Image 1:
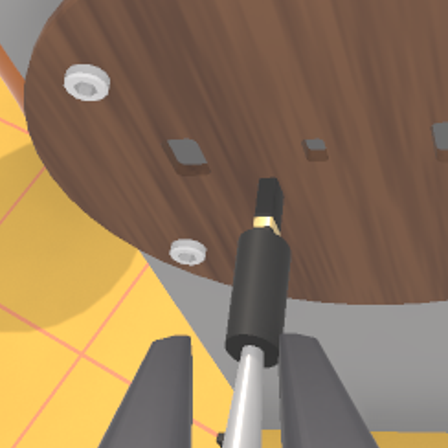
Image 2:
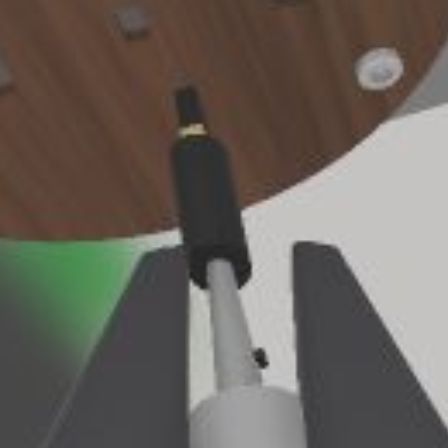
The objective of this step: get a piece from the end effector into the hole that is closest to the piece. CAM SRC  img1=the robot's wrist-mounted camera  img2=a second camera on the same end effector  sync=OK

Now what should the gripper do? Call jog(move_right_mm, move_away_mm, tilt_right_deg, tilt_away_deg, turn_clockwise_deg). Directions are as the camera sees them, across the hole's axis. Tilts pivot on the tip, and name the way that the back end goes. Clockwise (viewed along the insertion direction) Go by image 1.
jog(5.3, 3.9, 0, 0, 0)

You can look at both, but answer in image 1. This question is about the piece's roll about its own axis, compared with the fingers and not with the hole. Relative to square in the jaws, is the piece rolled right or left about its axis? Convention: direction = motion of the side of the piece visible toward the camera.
left
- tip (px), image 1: [271, 187]
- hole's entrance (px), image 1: [315, 150]
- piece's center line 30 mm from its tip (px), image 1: [247, 402]
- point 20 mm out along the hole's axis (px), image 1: [303, 278]
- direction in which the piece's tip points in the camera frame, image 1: [0.12, -0.87, 0.48]
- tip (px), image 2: [189, 100]
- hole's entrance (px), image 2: [132, 25]
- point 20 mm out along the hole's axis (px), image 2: [151, 157]
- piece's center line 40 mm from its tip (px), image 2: [245, 415]
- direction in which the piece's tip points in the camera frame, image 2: [-0.16, -0.79, 0.59]
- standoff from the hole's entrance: 9.1 mm
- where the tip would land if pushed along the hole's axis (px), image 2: [179, 44]
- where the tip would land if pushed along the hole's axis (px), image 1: [278, 130]

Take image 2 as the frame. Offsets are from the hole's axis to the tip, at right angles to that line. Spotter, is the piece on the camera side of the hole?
No
